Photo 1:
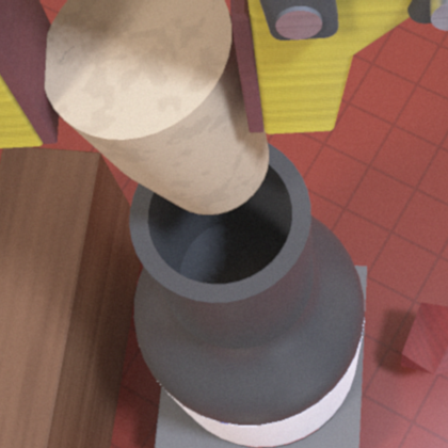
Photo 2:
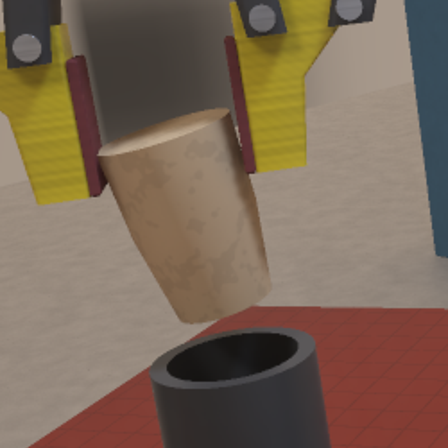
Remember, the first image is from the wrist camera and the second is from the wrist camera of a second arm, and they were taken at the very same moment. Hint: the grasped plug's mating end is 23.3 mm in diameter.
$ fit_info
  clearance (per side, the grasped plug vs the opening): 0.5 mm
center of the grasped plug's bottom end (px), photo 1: [213, 161]
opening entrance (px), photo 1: [219, 214]
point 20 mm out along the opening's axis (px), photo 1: [204, 164]
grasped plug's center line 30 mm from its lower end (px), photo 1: [146, 63]
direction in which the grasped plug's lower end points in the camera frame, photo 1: [0.23, 0.26, 0.94]
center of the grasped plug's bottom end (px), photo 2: [225, 302]
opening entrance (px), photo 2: [233, 356]
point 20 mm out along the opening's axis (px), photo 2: [215, 252]
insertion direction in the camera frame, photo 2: [0.11, 0.96, 0.27]
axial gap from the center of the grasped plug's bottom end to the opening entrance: 8.7 mm
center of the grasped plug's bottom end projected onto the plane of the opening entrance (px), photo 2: [233, 345]
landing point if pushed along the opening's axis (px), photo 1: [220, 183]
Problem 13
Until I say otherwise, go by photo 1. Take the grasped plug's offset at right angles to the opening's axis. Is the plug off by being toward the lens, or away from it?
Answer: Away from the lens, 5.5 mm.
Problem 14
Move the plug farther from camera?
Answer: No
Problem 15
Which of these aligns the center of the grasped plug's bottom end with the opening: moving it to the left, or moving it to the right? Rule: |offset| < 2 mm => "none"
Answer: none
